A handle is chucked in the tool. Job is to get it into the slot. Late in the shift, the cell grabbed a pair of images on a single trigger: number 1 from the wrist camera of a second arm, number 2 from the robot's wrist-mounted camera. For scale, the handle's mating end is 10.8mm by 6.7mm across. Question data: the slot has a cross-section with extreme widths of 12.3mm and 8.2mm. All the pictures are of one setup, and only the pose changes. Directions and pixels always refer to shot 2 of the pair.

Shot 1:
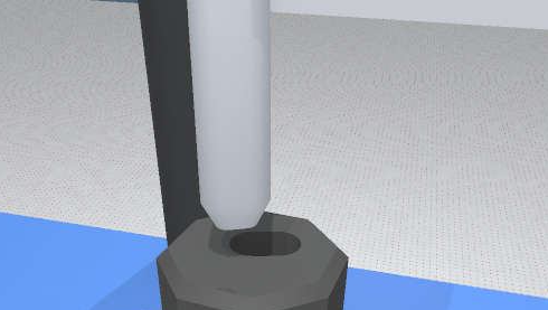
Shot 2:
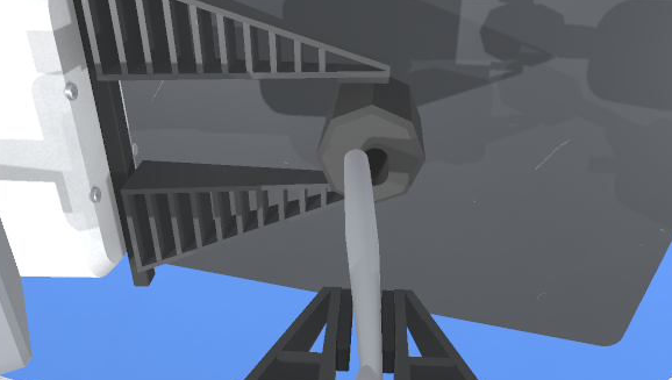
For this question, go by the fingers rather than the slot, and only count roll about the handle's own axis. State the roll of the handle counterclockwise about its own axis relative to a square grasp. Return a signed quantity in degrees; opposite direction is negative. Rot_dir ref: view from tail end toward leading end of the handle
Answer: 11
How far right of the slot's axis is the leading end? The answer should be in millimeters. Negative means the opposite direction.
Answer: -5
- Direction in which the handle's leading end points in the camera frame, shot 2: [-0.02, -0.49, 0.87]

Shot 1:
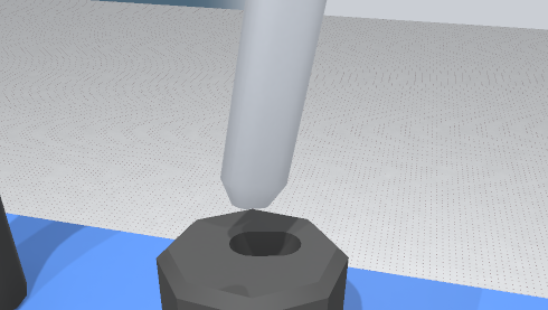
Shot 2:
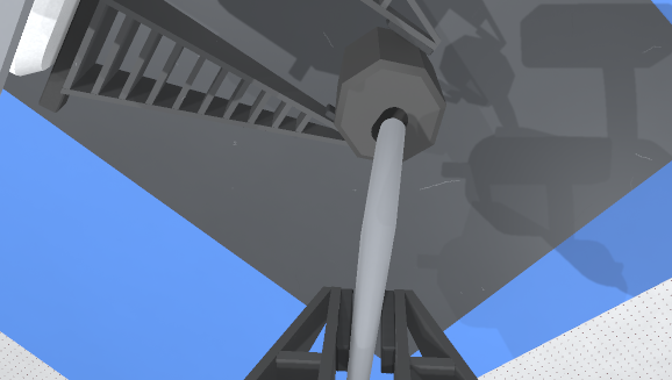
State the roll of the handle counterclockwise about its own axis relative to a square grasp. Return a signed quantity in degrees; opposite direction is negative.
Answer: -12
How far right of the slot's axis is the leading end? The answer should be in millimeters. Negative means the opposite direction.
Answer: 1
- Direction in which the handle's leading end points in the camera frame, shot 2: [0.12, -0.63, 0.77]

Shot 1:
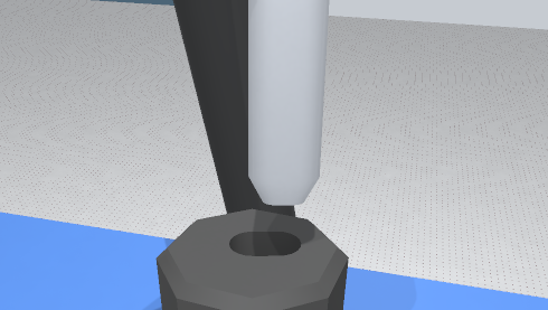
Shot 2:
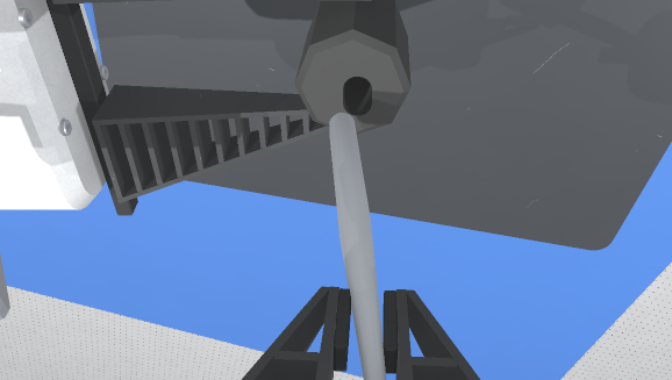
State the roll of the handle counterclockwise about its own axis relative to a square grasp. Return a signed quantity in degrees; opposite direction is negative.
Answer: 1
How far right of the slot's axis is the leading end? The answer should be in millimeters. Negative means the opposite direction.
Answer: -4
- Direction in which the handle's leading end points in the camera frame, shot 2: [-0.08, -0.65, 0.75]

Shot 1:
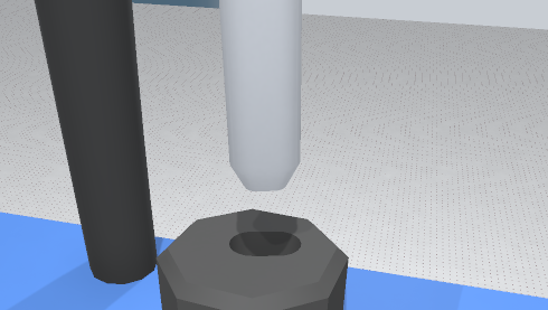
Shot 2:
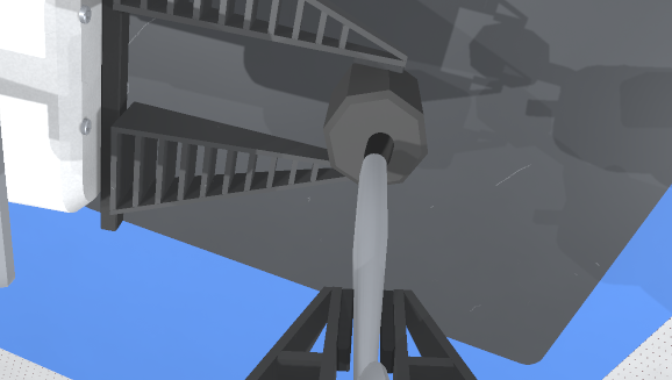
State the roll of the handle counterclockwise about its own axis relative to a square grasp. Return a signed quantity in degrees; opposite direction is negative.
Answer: -12
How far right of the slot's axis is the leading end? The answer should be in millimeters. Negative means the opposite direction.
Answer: -2
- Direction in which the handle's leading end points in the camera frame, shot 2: [0.05, -0.47, 0.88]
